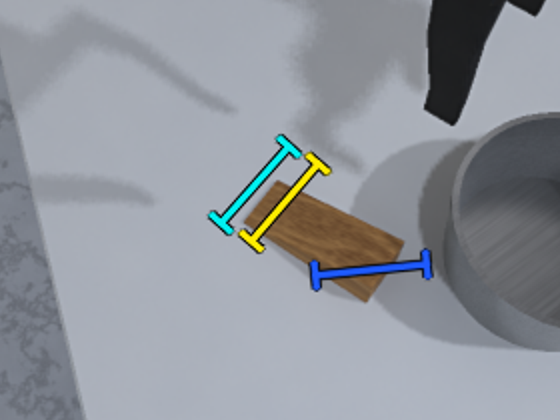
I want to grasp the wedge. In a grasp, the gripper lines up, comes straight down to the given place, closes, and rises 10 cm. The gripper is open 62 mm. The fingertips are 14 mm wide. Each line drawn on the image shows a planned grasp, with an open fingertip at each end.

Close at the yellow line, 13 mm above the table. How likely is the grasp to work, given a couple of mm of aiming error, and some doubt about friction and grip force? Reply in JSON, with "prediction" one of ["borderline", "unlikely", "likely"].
{"prediction": "unlikely"}
